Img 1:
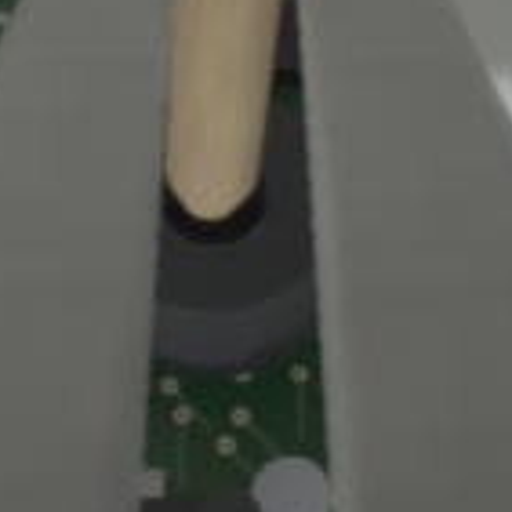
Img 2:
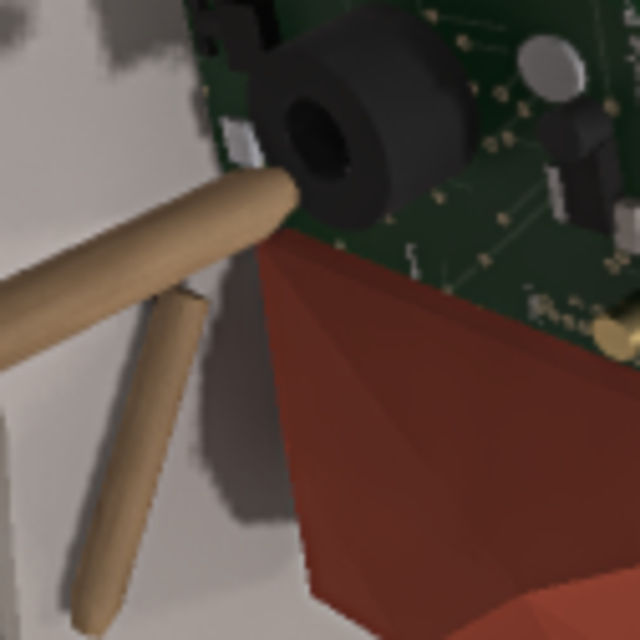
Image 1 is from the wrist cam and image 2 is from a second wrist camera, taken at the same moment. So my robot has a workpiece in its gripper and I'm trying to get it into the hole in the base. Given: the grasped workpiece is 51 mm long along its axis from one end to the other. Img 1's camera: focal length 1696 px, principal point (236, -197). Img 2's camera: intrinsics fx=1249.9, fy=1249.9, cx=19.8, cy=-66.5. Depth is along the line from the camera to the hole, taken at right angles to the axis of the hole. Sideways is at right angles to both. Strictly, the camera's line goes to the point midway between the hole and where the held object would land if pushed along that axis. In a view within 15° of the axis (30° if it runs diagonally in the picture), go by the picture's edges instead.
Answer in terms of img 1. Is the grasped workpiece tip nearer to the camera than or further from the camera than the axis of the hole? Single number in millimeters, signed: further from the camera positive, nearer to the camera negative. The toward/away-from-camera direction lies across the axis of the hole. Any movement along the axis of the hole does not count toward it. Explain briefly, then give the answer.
Img 1: tip at (209, 192), hole at (214, 192)
Img 2: tip at (281, 187), hole at (313, 139)
Let g be the gap along the axis, d the offset away from img 1's camera, and s the offset to the right in img 1
s ≈ -0.4 mm
In img 1 it looks 0.0 mm out along the axis: 0.47 g + 0.88 d = 0.0
In img 2 it looks 5.7 mm out along the axis: 0.82 g + 0.5 d - 0.27 s = 5.7
Solving: g = 10.1 mm, d = -5.4 mm
Final answer: -5.4

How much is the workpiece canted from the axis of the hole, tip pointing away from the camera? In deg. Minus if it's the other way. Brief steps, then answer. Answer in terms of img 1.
If it were straight, the workpiece would be seen about 28° from end-on
It's seen about 27° from end-on
Its rear end leans 28 - 27 = 1° nearer to the camera, so its tip points further from the camera
Final answer: 1

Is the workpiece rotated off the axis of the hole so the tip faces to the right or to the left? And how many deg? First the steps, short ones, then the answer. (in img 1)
Tip at (209, 192)
20 mm back along its center line: (220, 72)
If it were straight, that would be at (206, 70)
The difference has a component of 13.8 px to the right
At about 12.83 px/mm, that's 13.8 / 12.83 = 1.1 mm
Its rear end leans asin(1.1 / 20) = 3° that way, so its tip points to the left
Final answer: left, 3 degrees

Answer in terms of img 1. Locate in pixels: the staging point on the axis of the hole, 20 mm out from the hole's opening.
(211, 79)

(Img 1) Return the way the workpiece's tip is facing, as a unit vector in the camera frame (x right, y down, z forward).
[-0.05, 0.65, 0.76]

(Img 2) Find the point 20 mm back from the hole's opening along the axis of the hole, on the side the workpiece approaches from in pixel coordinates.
(182, 211)

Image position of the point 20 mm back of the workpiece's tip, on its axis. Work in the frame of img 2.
(137, 258)

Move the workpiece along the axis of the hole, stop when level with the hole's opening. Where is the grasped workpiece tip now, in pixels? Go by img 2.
(347, 150)

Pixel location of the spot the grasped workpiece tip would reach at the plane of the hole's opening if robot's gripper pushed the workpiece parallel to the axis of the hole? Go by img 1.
(211, 246)

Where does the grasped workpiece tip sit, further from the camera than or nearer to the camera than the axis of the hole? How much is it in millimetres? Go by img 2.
nearer, 4.5 mm

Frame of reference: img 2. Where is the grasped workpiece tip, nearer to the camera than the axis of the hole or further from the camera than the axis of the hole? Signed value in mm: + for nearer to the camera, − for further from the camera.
4.5

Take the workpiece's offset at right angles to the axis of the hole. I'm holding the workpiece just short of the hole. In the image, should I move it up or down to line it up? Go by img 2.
up

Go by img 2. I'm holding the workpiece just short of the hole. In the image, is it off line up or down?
down

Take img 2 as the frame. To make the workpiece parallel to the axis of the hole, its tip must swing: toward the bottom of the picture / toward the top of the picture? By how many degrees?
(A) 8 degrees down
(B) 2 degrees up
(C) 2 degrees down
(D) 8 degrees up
B

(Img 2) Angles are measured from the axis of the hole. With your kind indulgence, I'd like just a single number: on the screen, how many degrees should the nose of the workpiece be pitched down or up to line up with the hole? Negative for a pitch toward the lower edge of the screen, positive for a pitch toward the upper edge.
+2°
